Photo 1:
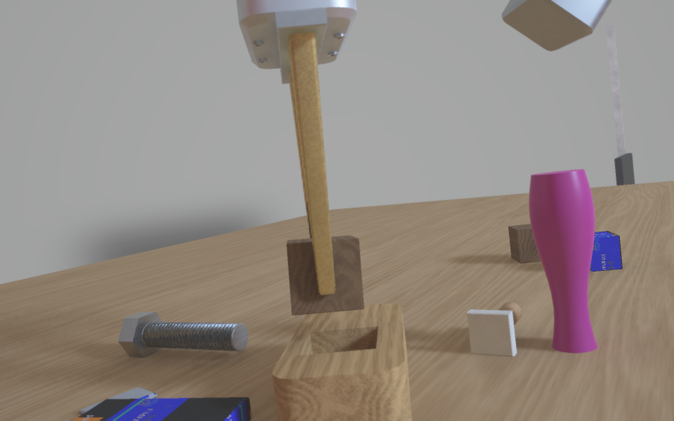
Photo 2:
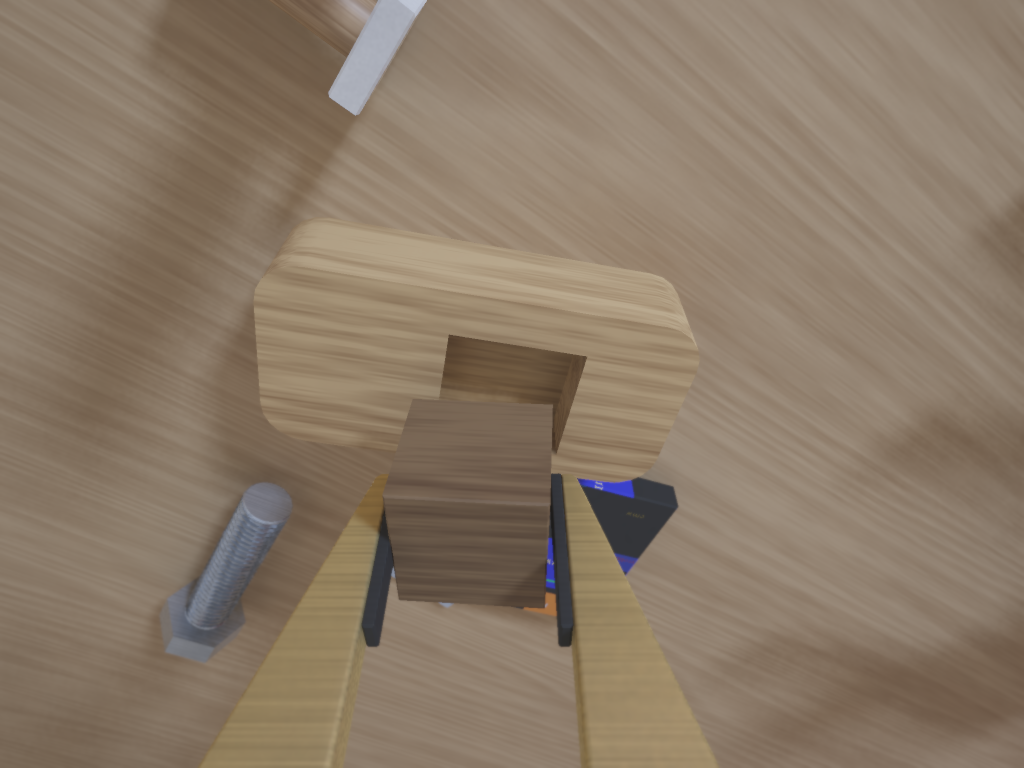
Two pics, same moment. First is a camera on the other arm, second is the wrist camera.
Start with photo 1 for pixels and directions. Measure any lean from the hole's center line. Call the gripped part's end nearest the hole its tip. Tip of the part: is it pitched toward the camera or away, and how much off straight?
Toward, 3°

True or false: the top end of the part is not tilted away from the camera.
False

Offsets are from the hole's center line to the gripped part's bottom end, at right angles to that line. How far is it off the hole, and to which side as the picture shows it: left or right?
4.5 mm to the left

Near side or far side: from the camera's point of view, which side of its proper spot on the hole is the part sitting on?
Far side

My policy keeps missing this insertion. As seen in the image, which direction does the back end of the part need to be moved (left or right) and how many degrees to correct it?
Left, 3 degrees

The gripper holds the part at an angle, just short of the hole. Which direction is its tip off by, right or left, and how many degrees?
Left, 3 degrees

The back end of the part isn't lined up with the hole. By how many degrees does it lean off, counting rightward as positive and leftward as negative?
+3°
